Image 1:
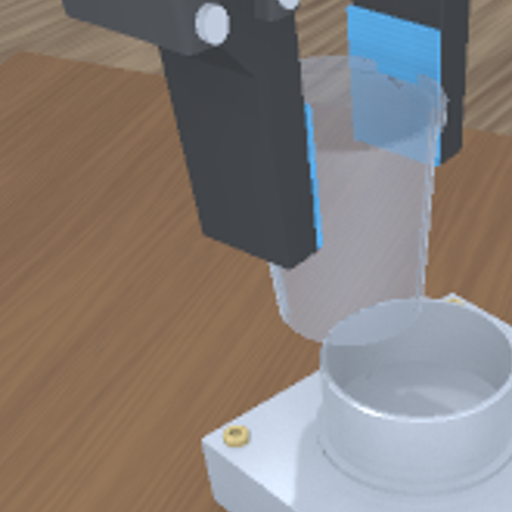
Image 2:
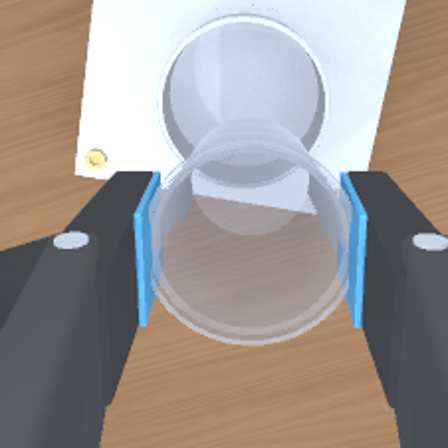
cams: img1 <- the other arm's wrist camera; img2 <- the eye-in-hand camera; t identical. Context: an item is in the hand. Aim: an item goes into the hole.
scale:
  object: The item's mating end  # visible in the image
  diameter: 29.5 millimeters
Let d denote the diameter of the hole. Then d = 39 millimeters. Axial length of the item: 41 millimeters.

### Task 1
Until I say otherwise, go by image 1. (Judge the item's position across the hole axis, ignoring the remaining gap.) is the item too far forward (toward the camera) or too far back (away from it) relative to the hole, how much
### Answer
too far back, 8 mm

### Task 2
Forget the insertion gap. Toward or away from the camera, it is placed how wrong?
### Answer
Too far away from the camera

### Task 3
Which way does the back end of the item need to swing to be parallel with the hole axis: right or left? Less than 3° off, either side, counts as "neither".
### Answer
neither
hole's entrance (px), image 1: (419, 354)
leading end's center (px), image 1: (351, 303)
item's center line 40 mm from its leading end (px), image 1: (338, 105)
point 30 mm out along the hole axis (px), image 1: (420, 221)
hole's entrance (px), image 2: (243, 105)
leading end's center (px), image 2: (250, 179)
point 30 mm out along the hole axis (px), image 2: (242, 132)
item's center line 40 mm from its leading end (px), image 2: (250, 246)
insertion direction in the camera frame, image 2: [0.01, -0.26, 0.96]
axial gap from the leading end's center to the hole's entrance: 7 mm
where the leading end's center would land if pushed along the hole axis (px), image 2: (250, 171)
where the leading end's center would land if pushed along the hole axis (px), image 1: (352, 331)

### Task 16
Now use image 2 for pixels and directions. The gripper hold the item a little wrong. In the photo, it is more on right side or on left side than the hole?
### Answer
Right side
